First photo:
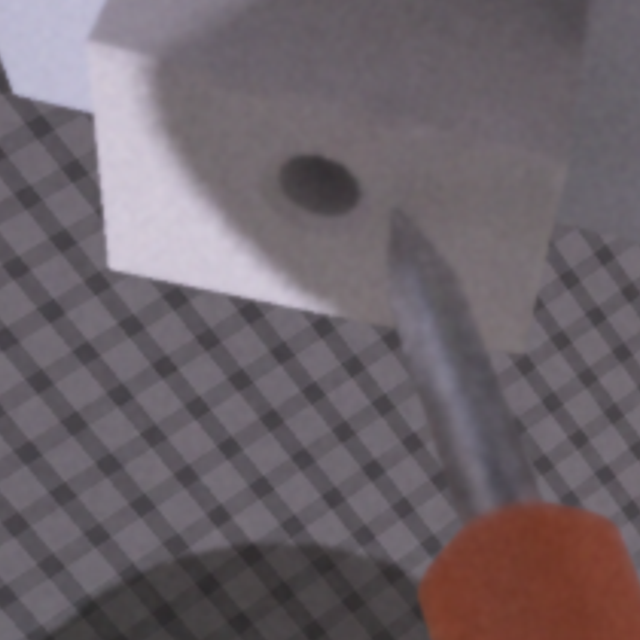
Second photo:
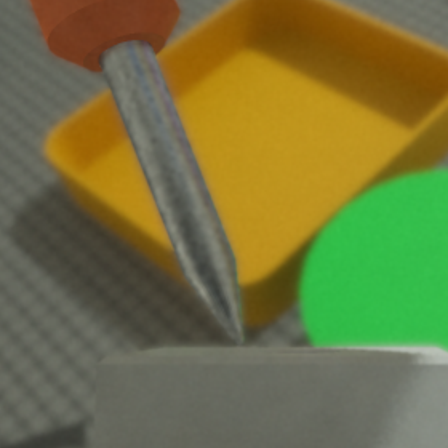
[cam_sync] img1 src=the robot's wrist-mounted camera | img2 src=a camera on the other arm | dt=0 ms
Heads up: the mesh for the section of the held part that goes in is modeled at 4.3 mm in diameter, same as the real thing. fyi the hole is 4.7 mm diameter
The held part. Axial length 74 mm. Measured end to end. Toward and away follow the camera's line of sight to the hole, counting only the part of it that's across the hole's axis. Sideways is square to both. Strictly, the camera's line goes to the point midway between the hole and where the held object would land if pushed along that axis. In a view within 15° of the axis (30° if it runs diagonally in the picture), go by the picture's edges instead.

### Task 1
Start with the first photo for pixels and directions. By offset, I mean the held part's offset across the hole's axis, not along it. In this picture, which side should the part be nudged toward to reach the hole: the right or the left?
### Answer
It should be nudged toward the left.

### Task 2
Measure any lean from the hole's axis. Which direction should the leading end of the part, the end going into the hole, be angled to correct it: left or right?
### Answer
right

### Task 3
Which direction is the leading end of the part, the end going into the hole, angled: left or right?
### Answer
left
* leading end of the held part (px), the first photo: (396, 211)
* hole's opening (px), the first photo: (317, 195)
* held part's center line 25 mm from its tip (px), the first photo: (514, 546)
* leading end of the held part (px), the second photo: (241, 345)
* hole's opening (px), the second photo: (300, 351)
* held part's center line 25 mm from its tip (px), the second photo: (123, 49)
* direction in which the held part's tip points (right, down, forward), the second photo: [0.37, 0.93, -0.02]
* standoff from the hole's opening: 0.5 mm
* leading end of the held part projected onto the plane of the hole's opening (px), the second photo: (241, 351)
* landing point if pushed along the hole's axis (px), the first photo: (397, 205)
